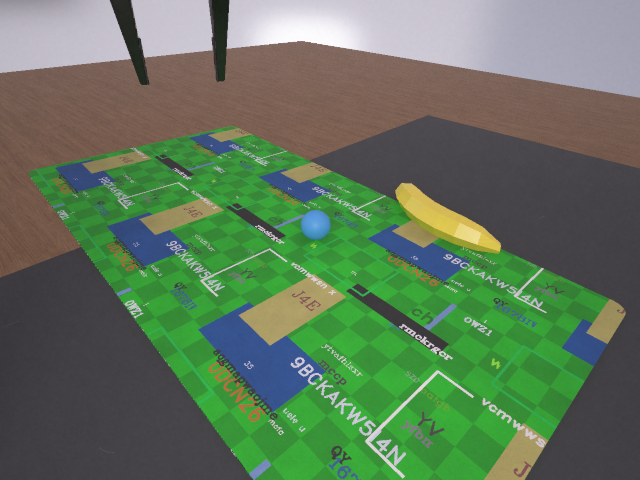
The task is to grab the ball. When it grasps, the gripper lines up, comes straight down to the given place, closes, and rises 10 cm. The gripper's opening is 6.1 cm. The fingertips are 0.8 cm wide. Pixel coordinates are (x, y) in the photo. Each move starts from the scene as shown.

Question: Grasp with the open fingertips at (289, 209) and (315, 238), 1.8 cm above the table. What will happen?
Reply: A finger catches its edge, and pushes it aside.

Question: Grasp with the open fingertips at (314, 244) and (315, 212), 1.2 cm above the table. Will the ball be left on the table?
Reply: No

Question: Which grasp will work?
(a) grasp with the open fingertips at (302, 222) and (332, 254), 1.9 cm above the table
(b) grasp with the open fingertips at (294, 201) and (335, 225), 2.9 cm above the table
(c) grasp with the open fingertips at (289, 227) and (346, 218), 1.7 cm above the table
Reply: (c)

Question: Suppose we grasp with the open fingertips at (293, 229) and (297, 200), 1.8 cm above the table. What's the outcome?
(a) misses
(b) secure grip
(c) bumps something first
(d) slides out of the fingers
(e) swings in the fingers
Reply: a

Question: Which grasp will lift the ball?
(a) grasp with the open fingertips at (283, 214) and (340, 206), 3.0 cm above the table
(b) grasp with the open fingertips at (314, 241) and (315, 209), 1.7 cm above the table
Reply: (b)
